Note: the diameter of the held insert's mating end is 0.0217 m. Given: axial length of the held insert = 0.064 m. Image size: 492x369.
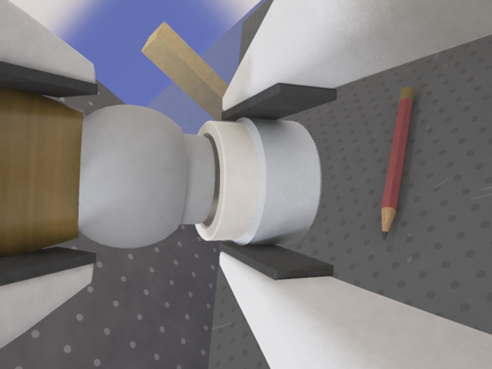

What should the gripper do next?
It's lined up and straight, so guide it straight in.
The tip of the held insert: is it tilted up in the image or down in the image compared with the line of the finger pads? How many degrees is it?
2 degrees down
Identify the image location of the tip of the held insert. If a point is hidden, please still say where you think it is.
(202, 179)
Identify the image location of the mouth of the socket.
(204, 180)
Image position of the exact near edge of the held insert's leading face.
(214, 180)
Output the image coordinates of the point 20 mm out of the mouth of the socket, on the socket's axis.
(120, 179)
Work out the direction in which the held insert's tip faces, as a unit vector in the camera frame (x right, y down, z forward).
[0.94, 0.04, 0.35]
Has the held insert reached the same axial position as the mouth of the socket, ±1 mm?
yes
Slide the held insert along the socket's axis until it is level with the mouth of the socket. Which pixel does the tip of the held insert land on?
(204, 179)
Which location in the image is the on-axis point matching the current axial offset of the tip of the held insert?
(202, 180)
